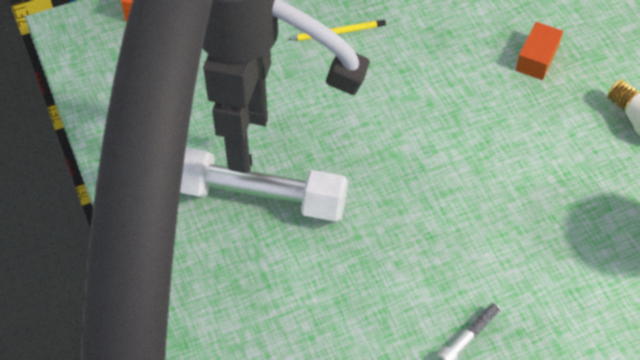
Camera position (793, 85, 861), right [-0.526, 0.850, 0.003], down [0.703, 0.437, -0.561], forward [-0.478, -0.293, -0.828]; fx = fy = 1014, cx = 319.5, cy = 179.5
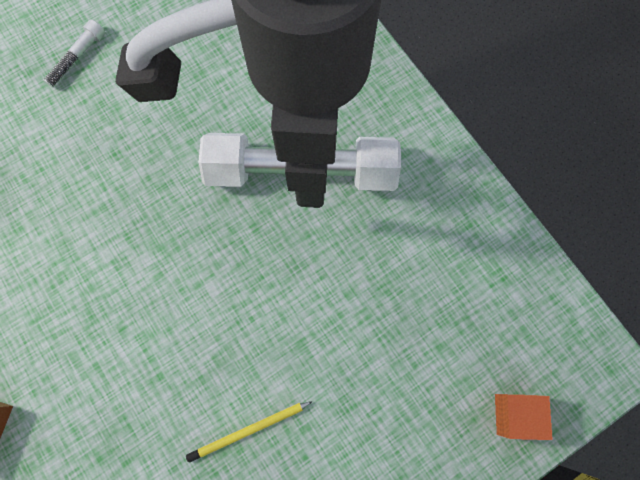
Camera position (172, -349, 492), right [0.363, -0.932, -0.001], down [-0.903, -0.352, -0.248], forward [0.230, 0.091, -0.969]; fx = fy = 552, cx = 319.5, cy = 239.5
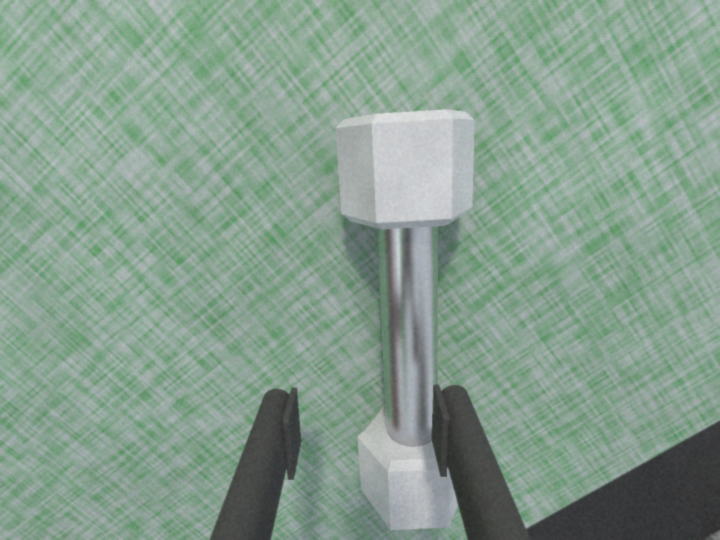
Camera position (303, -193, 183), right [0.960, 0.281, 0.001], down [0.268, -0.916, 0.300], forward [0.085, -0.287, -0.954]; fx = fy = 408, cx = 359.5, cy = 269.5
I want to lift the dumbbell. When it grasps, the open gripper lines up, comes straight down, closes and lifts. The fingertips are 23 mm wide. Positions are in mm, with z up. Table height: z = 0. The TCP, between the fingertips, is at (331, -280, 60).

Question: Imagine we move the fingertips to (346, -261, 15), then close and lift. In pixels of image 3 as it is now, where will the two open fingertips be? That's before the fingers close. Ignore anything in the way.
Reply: (355, 324) and (460, 321)

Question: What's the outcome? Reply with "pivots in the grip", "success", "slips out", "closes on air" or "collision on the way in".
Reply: success
